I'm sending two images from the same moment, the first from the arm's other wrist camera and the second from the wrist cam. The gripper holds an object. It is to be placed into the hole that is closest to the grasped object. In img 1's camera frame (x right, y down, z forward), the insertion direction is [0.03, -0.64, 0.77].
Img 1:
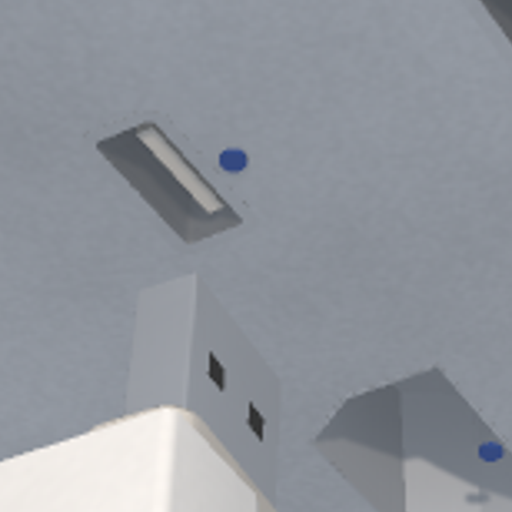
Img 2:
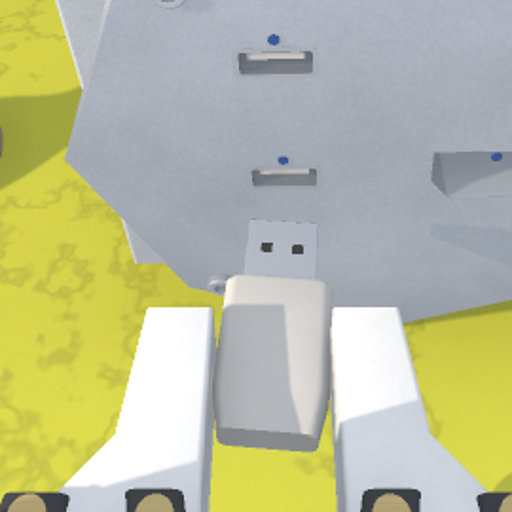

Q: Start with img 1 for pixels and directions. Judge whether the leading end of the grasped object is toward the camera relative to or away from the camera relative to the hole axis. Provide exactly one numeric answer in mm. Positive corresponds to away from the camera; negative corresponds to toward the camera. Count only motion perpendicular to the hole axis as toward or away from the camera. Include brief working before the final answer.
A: Img 1: leading end at (211, 335), hole at (170, 183)
Img 2: leading end at (284, 228), hole at (284, 177)
Let g be the gap along the axis, d the offset away from img 1's camera, and s the offset to the right in img 1
s ≈ 3.2 mm
In img 1 it looks 9.6 mm out along the axis: 0.75 g + 0.67 d - 0.01 s = 9.6
In img 2 it looks 0.2 mm across the axis (right is positive): 0.87 d + 0.5 s = 0.2
Solving: g = 14.3 mm, d = -1.6 mm
=> -1.6
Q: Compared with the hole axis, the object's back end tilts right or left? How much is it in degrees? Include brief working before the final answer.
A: Leading end at (211, 335)
10 mm back along its center line: (200, 463)
If it were straight, that would be at (207, 467)
The difference has a component of 6.8 px left
At about 16.16 px/mm, that's 6.8 / 16.16 = 0.4 mm
Its back end leans asin(0.4 / 10) = 2° that way, so its leading end points right
=> 2° left
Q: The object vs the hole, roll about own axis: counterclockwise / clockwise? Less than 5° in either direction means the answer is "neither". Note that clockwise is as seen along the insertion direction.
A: neither
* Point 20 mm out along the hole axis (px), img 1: (157, 421)
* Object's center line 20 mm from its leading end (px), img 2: (275, 334)
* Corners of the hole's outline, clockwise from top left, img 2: (251, 169), (316, 168), (317, 185), (253, 186)
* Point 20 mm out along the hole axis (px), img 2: (282, 267)
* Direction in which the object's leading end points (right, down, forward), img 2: [0.08, -0.67, 0.73]
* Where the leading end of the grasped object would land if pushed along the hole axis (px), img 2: (286, 165)
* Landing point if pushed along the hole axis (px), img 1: (216, 170)
